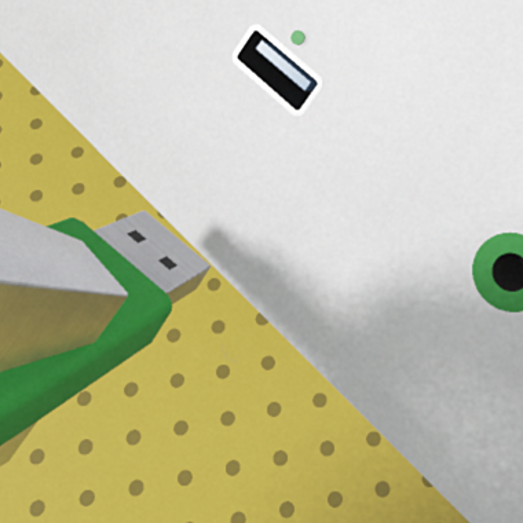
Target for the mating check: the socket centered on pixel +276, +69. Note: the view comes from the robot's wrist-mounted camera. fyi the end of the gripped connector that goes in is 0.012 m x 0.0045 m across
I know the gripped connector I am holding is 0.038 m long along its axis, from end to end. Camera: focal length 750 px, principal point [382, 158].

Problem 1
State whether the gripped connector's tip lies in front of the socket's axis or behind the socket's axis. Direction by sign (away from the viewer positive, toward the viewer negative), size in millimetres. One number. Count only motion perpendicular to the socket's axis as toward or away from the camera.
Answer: 11.9
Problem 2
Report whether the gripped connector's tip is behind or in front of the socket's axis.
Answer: behind
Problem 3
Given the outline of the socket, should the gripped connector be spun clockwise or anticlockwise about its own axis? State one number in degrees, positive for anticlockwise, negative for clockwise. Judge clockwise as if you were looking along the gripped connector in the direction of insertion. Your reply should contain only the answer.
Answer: -0.5
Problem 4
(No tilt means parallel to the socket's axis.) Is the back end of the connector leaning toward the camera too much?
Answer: Yes
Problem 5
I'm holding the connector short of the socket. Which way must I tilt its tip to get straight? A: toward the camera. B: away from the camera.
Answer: A
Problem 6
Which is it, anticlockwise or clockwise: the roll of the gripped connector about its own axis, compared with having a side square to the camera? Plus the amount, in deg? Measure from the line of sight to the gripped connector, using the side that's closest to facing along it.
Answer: anticlockwise, 26.6°
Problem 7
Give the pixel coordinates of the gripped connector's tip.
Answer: [170, 249]
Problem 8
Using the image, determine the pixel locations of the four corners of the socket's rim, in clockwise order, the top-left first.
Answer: [255, 27], [319, 82], [298, 112], [235, 57]
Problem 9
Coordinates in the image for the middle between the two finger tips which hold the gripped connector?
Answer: [50, 350]
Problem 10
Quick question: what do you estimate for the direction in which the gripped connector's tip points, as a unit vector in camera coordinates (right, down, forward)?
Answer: [0.31, -0.18, 0.93]
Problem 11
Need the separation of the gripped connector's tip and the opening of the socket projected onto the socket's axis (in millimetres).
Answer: 7.4 mm
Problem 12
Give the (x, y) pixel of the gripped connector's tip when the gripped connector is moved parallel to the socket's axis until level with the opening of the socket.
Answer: [202, 243]
